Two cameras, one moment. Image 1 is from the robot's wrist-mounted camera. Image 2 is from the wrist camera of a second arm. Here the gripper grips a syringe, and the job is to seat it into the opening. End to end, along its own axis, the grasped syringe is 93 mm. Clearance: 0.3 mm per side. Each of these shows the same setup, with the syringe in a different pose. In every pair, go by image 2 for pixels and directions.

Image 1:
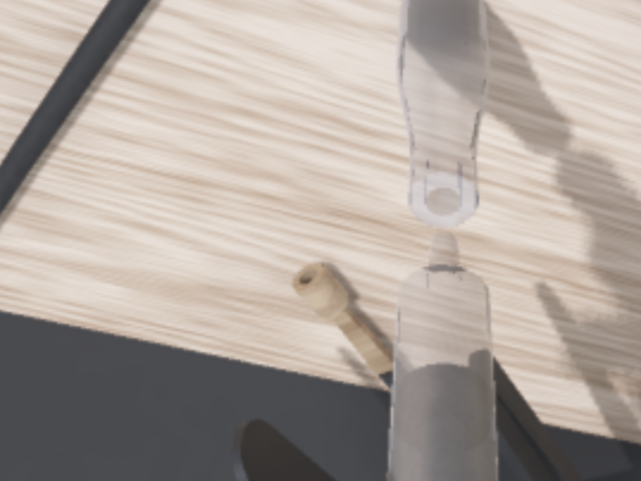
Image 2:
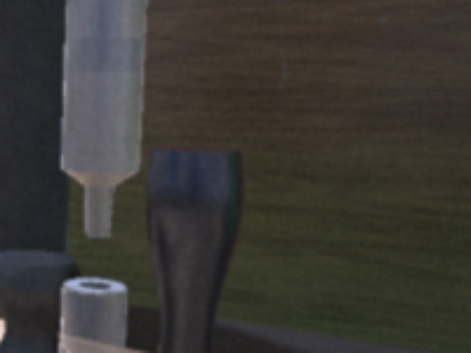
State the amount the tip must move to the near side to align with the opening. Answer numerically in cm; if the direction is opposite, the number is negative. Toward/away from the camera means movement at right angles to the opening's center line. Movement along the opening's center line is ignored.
0.0

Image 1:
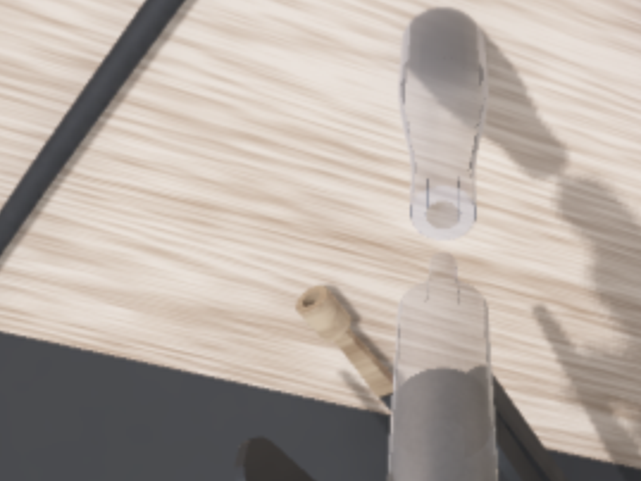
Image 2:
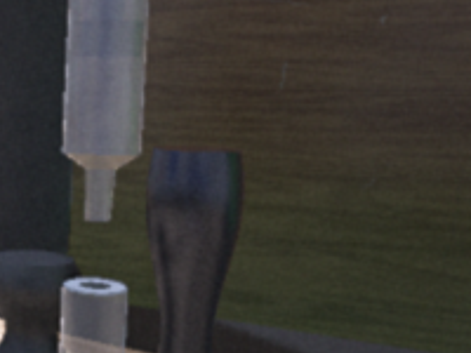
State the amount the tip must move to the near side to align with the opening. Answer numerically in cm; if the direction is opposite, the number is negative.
0.0
